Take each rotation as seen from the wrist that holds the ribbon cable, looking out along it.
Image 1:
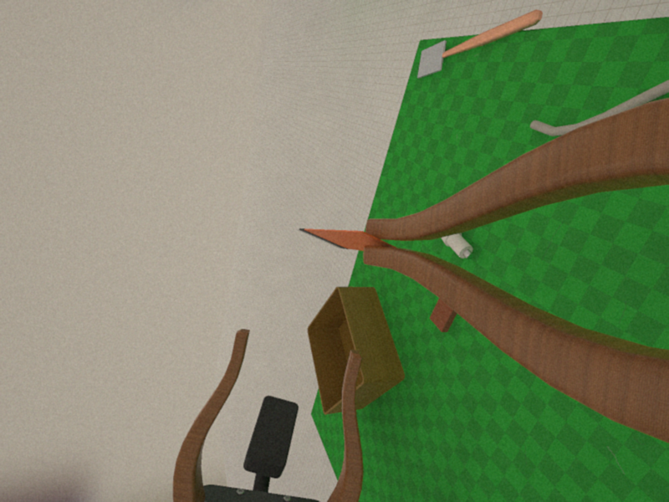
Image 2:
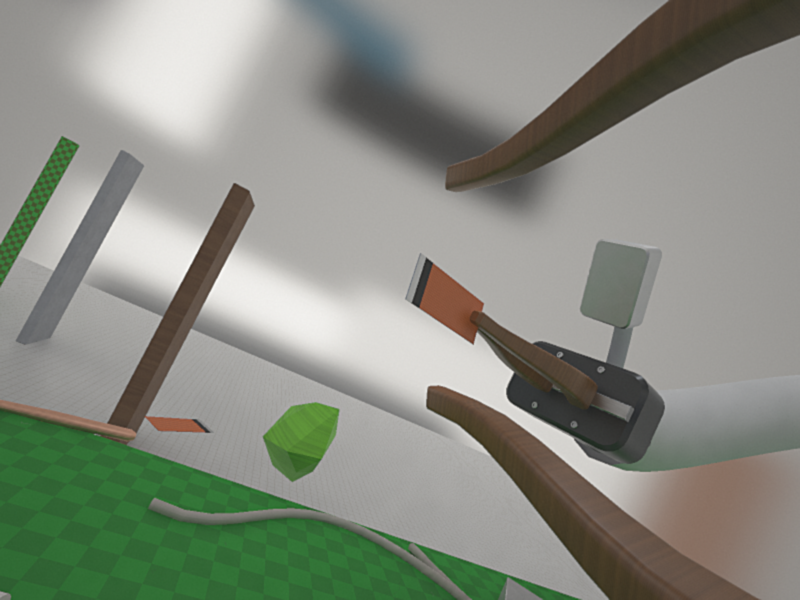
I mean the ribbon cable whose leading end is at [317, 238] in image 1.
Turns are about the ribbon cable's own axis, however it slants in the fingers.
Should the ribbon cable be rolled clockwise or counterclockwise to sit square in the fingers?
counterclockwise
